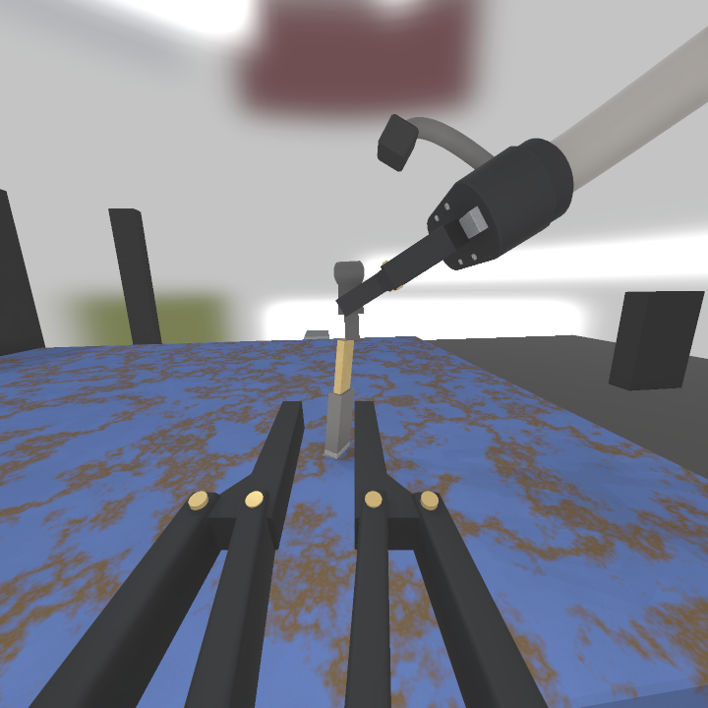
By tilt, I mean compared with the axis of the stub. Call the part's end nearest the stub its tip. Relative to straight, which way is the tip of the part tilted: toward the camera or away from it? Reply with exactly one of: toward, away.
toward
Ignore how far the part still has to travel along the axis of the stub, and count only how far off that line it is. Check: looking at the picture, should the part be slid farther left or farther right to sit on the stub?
Farther left
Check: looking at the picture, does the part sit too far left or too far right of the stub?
Too far right
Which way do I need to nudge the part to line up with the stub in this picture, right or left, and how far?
Left, 5.8 mm
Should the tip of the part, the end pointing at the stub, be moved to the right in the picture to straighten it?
No
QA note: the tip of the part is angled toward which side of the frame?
Right
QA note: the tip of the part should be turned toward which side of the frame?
Left
